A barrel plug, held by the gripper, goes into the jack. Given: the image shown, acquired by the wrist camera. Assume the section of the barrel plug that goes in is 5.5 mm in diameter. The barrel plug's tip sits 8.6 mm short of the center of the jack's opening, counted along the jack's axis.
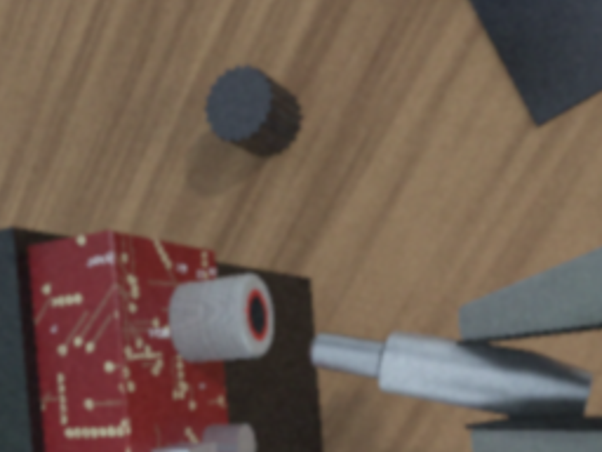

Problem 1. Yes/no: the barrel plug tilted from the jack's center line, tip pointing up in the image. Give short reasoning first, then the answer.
Tip at [314, 348]
30 mm back along its center line: [541, 387]
If it were straight, that would be at [546, 328]
The difference has a component of 57.8 px down in the image
At about 7.98 px/mm, that's 57.8 / 7.98 = 7.2 mm
Its tail end leans asin(7.2 / 30) = 14° that way, so its tip points up in the image
=> Yes
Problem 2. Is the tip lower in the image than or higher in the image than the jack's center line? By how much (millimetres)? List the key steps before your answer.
Tip at [314, 348], jack at [257, 315]
Gap along the axis ≈ 8.6 mm
Pushed straight in, it lands at [260, 353]
Its miss has a component of 38.4 px down in the image
Scale that way ≈ 6.55 px/mm
Offset = 38.4 / 6.55 = 5.9 mm
=> 5.9 mm lower
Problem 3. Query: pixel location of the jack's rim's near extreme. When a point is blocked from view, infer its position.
[249, 315]
